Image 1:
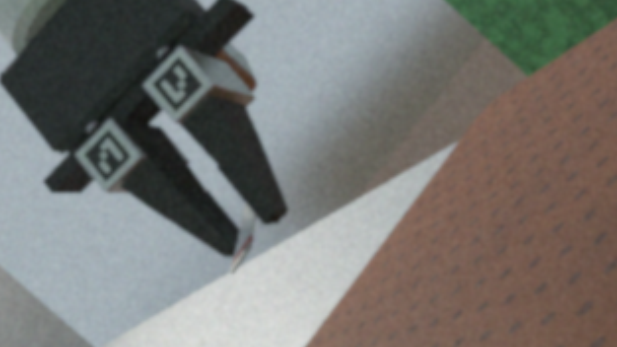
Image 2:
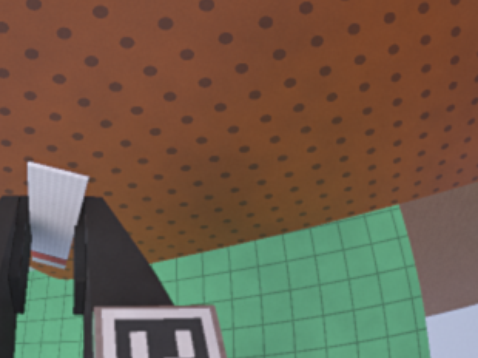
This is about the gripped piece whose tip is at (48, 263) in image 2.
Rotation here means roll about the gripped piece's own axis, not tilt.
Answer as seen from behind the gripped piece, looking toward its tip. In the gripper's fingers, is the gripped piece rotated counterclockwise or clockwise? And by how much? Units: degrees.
clockwise, 13°
